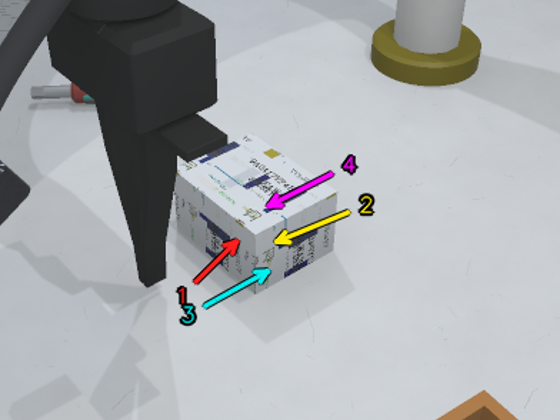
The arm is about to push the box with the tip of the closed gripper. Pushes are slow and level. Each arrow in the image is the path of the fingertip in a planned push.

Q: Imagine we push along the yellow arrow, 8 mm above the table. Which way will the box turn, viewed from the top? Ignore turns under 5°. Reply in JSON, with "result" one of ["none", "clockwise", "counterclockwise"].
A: {"result": "clockwise"}
